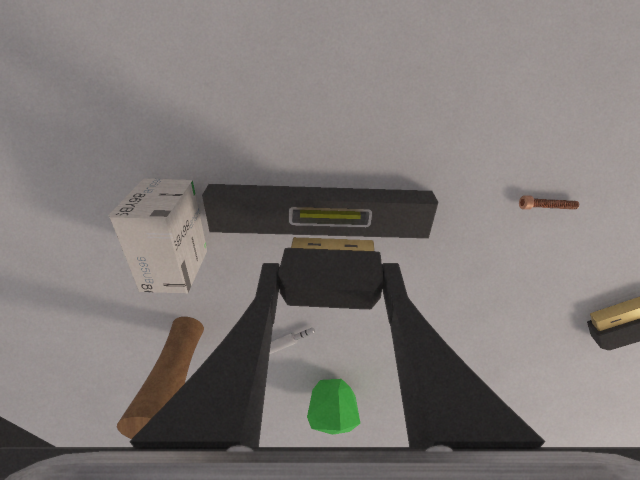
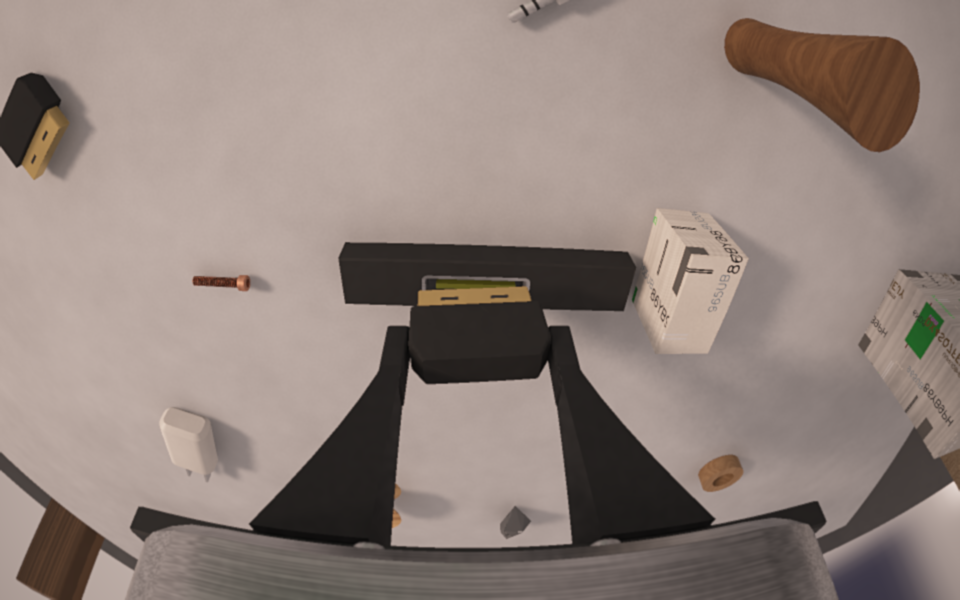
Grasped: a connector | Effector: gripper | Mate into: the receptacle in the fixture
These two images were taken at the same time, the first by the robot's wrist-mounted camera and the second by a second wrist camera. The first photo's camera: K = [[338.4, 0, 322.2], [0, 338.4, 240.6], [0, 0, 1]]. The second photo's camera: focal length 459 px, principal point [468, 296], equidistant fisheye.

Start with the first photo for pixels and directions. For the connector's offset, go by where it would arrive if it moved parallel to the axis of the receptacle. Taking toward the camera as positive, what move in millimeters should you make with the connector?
5.6 mm

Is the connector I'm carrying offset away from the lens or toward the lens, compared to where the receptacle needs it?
It's offset away from the lens.

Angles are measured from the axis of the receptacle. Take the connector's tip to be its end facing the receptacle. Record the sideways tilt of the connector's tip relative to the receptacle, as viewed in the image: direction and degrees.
Right, 4°

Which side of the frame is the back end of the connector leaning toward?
Left

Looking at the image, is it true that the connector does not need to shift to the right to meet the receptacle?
Yes

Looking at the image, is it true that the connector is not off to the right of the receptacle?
No

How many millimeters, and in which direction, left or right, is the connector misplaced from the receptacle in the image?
0.7 mm, right

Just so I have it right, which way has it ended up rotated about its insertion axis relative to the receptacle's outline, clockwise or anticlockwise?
Anticlockwise

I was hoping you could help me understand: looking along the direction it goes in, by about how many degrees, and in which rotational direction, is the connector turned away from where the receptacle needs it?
2° counterclockwise
